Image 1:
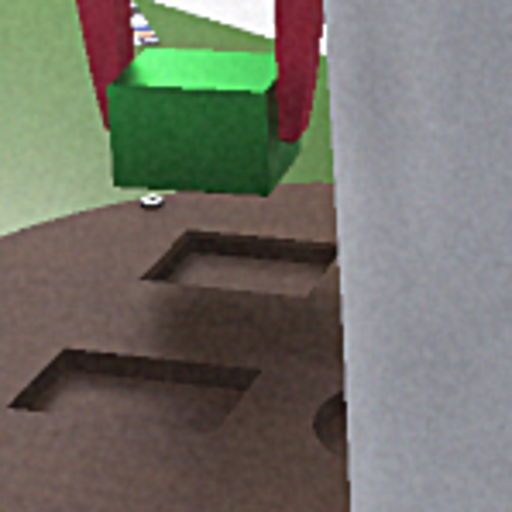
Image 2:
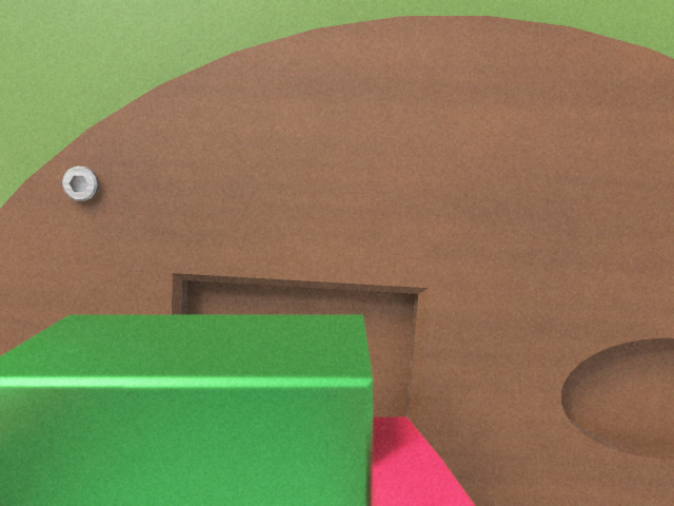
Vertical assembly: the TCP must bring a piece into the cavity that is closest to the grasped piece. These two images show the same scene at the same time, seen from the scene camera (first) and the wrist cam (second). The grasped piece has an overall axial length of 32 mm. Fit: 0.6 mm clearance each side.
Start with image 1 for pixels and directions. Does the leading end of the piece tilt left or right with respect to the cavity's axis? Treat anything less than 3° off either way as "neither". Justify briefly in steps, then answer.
Leading end at (208, 171)
30 mm back along its center line: (204, 75)
If it were straight, that would be at (204, 75)
The difference has a component of 0.3 px left
At about 3.4 px/mm, that's 0.3 / 3.4 = 0.1 mm
Its rear end leans asin(0.1 / 30) = 0° that way
Answer: neither
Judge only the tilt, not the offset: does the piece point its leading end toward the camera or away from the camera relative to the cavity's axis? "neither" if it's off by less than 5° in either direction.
neither
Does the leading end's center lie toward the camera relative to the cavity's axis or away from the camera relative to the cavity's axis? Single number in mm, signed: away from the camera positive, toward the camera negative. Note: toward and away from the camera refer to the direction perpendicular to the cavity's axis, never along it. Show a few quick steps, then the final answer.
Image 1: leading end at (208, 171), cavity at (244, 261)
Image 2: leading end at (220, 420), cavity at (295, 378)
Let g be the gap along the axis, d the offset away from image 1's camera, and s the offset to the right in image 1
s ≈ -9.8 mm
In image 1 it looks 27.3 mm out along the axis: 0.93 g + 0.38 d = 27.3
In image 2 it looks 9.1 mm out along the axis: 0.34 g - 0.84 d - 0.43 s = 9.1
Solving: g = 27.2 mm, d = 5.2 mm
Answer: +5.2
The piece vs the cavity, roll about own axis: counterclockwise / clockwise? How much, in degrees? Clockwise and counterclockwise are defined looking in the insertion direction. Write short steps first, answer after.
Across its leading end, its midline runs from (134, 166) to (283, 175)
Matched to the cavity, that would run from (136, 165) to (282, 177)
So it's rolled about 3° counterclockwise
Answer: counterclockwise, 3°
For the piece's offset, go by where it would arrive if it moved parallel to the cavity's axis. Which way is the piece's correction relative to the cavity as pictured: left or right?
Right
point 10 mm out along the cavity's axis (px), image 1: (243, 230)
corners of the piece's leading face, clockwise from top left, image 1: (152, 147), (297, 155), (268, 196), (116, 187)
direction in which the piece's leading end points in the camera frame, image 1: [0.03, 0.93, 0.36]
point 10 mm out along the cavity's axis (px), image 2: (292, 395)
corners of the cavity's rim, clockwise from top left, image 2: (180, 281), (419, 295), (405, 470), (176, 457)
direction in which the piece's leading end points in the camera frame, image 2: [0.00, -0.15, 0.99]
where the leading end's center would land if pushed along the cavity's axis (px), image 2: (243, 368)
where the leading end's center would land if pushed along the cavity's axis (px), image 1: (212, 256)
